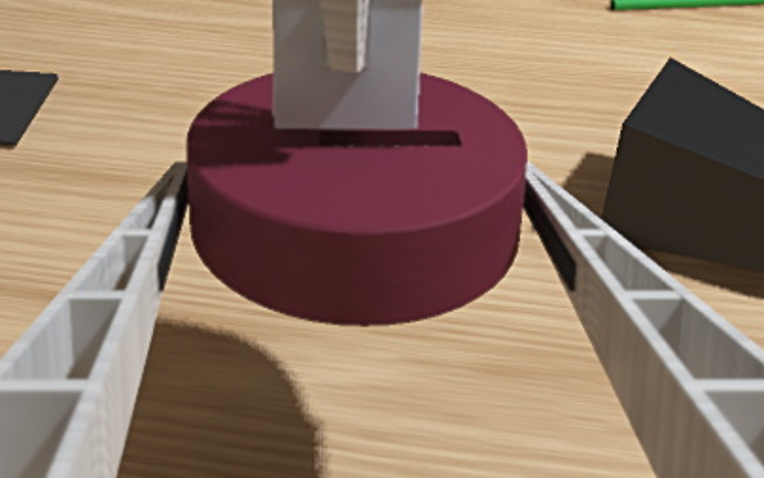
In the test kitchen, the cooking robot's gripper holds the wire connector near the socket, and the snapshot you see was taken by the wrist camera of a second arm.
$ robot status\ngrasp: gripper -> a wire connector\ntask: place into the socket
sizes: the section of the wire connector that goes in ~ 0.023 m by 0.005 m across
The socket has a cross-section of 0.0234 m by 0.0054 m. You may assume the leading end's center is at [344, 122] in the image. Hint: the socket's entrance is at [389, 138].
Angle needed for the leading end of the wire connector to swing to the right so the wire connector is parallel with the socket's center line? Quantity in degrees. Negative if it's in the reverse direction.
0
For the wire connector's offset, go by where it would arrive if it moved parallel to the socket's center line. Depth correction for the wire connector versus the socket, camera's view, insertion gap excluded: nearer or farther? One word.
farther
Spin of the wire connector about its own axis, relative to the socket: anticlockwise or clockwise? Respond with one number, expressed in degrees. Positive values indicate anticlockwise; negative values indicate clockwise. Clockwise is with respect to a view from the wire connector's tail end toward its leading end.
0
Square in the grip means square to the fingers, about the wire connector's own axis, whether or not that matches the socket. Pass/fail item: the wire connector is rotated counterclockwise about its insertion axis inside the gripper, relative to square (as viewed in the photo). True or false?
True
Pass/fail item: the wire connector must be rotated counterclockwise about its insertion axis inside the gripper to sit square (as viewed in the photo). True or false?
False
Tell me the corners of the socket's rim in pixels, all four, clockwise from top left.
[318, 130], [457, 130], [463, 146], [319, 146]
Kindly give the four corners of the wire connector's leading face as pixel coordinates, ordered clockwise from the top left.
[274, 115], [413, 115], [417, 130], [273, 129]
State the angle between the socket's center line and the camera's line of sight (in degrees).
61 degrees
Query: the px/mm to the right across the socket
6.1
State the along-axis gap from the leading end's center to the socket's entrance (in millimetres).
3.5 mm
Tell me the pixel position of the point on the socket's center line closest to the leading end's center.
[390, 119]
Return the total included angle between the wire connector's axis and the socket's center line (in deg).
0 degrees
